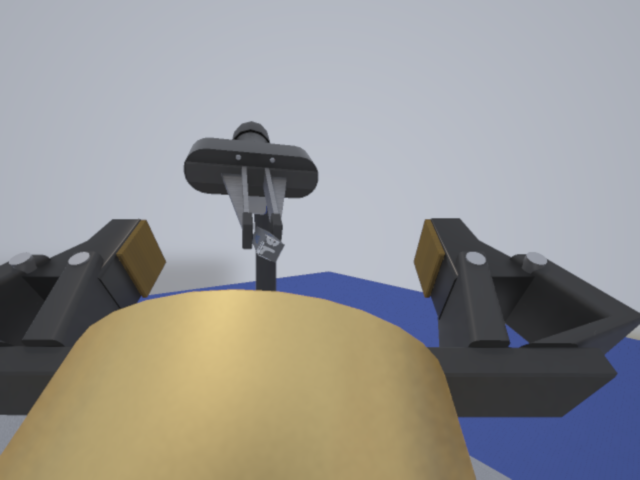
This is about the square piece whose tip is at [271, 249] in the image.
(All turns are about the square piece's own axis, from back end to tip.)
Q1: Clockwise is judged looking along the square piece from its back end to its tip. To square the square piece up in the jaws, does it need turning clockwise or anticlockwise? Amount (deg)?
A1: clockwise, 24°
